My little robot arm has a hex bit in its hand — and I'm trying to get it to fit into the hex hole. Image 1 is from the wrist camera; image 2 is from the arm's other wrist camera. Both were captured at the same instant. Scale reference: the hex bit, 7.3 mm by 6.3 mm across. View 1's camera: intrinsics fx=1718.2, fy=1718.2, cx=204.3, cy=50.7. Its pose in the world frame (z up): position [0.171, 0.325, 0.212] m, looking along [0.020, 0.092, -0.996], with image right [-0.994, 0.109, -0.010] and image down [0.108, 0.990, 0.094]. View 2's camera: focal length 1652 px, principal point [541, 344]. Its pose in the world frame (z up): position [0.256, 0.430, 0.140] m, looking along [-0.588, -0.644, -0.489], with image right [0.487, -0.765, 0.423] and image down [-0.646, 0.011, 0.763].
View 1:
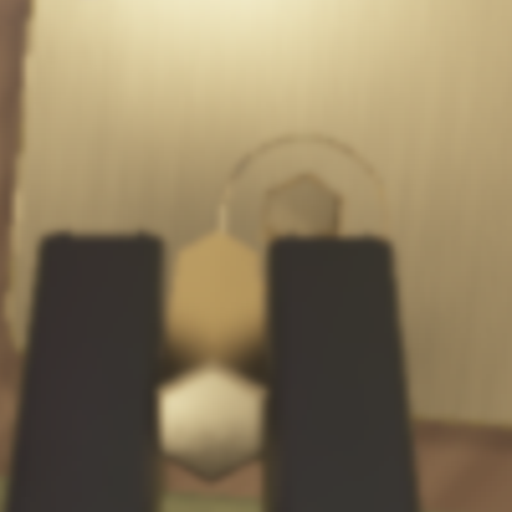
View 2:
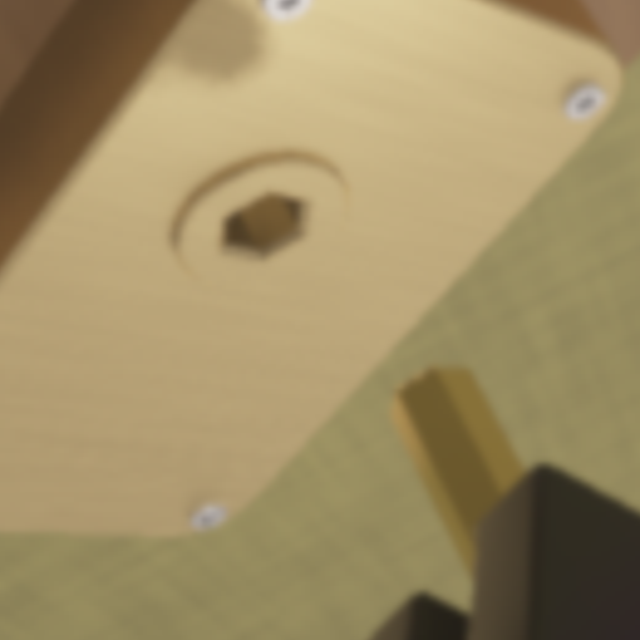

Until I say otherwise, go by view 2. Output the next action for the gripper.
Turn the hex bit 4° clockwise, as seen from its back end. Shift the hex bit 6.2 mm left and 5.2 mm away from the camera. Then slide it straight in.
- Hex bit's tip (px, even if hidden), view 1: [218, 274]
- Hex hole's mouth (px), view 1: [304, 220]
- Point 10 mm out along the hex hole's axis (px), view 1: [309, 242]
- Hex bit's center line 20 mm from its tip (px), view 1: [215, 338]
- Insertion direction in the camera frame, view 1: [0.01, -0.09, 1.00]
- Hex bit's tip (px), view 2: [428, 388]
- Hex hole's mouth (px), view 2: [265, 227]
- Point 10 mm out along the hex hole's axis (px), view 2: [306, 314]
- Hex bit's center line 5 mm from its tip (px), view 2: [454, 440]
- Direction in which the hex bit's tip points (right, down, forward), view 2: [-0.43, -0.76, 0.49]
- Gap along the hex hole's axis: 24.5 mm
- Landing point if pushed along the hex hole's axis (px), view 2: [315, 162]
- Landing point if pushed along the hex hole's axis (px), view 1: [218, 216]
